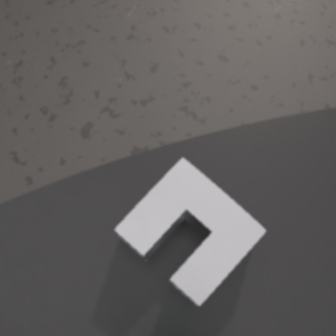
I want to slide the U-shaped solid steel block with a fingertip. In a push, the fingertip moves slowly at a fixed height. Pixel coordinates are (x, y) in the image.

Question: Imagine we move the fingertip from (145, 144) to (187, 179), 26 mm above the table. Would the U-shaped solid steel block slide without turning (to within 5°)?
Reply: No.
